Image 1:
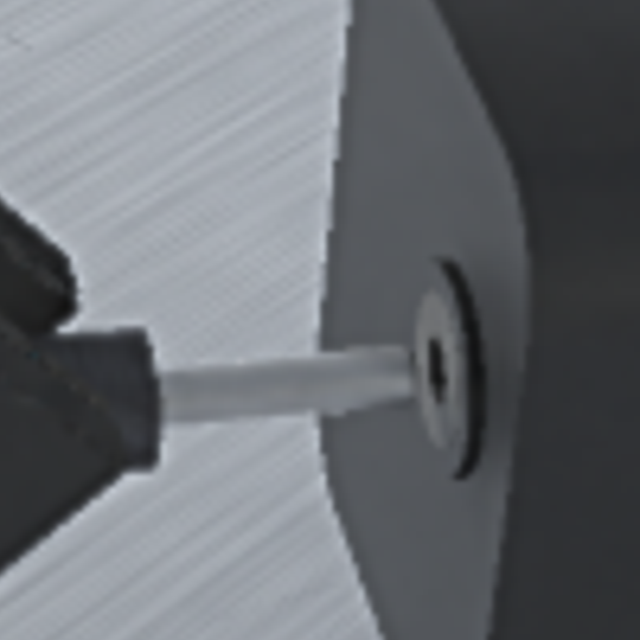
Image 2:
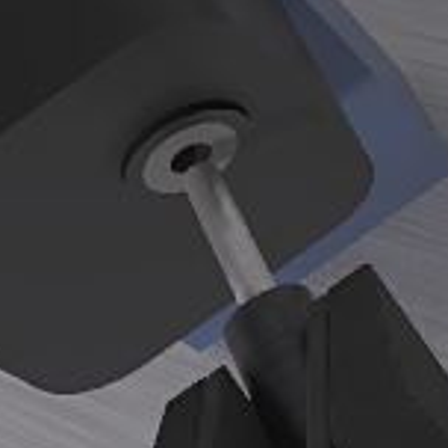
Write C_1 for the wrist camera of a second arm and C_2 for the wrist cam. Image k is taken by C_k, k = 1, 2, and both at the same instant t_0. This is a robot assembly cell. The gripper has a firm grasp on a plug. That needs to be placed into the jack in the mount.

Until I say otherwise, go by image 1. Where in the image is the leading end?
(414, 374)
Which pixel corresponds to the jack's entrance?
(437, 370)
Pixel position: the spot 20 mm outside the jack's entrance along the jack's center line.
(141, 394)
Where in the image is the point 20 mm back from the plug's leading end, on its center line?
(116, 401)
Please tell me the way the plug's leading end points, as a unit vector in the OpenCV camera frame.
[0.94, -0.08, 0.33]
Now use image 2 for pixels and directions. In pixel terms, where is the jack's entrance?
(190, 158)
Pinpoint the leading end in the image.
(197, 170)
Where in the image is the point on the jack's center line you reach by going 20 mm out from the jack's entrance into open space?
(266, 319)
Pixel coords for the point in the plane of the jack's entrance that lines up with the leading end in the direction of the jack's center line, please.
(191, 157)
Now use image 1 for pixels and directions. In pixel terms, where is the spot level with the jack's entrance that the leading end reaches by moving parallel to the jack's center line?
(438, 372)
